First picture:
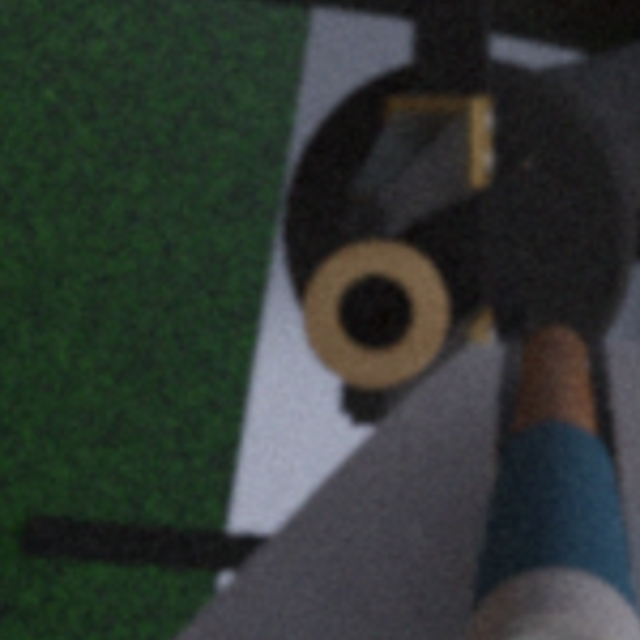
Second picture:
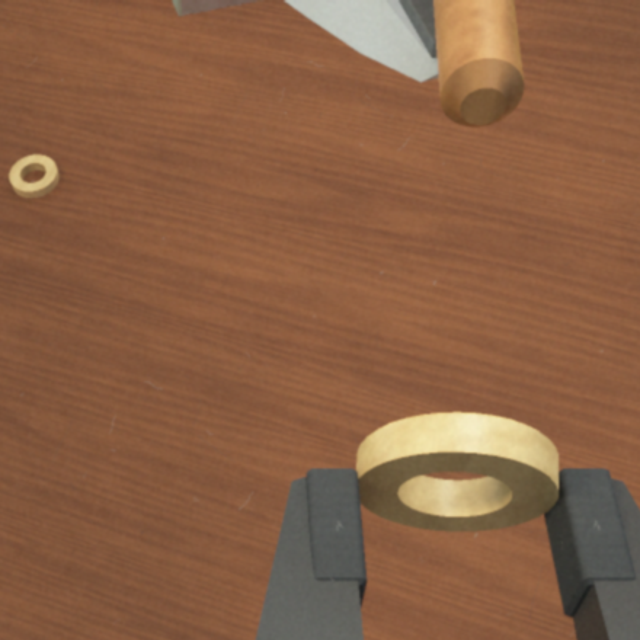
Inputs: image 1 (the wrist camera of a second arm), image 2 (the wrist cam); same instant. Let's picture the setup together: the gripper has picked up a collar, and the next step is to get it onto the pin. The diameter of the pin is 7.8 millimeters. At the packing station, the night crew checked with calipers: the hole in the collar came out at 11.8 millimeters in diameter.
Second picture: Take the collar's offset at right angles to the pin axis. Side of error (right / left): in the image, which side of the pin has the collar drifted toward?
Left
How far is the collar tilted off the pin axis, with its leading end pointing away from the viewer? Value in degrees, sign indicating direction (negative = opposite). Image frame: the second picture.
-6
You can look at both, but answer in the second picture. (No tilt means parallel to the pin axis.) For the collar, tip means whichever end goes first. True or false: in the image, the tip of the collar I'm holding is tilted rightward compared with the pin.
True
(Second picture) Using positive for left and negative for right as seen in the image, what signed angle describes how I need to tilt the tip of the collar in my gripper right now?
5°
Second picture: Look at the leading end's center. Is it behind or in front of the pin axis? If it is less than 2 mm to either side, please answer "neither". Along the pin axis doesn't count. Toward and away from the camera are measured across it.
Behind
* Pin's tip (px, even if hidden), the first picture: (554, 354)
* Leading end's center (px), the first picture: (374, 314)
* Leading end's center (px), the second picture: (455, 457)
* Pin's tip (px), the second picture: (483, 106)
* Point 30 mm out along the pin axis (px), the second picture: (507, 361)
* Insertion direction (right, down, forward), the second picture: [0.05, -0.89, 0.46]
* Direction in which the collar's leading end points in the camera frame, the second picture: [0.11, -0.93, 0.35]
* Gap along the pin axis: 22.6 mm
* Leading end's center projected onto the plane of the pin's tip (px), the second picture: (445, 294)
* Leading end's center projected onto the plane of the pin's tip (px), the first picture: (347, 343)
